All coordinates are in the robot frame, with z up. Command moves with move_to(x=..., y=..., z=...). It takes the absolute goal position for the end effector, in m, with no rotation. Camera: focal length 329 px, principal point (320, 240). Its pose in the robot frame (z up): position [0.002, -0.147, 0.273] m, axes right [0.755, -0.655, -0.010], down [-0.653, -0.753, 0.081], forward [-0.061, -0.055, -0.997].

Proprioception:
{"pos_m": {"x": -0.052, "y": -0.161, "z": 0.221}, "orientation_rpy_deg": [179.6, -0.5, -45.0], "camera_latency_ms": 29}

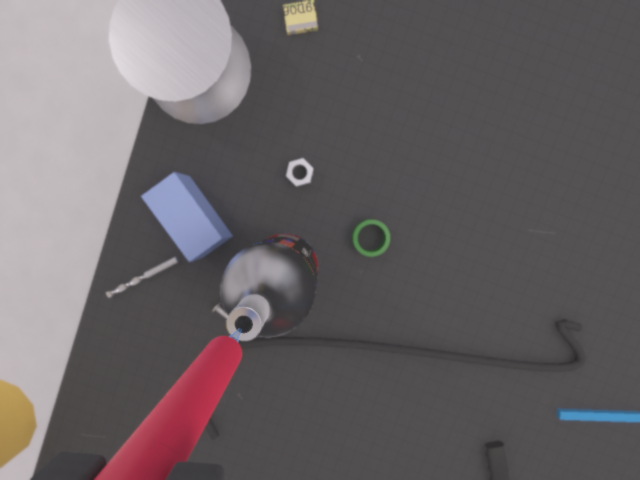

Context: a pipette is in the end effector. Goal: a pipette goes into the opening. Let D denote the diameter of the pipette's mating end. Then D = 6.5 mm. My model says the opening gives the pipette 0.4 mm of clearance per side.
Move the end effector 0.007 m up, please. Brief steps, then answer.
Now at {"x": -0.052, "y": -0.161, "z": 0.221}
Move by {"x": 0.000, "y": 0.000, "z": 0.007}
x: -0.052 + 0.000 = -0.052
y: -0.161 + 0.000 = -0.161
z: 0.221 + 0.007 = 0.228
Final answer: move_to(x=-0.052, y=-0.161, z=0.228)
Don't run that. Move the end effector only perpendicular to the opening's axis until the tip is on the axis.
move_to(x=-0.052, y=-0.161, z=0.221)
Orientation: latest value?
[179.6, -0.5, -45.0]
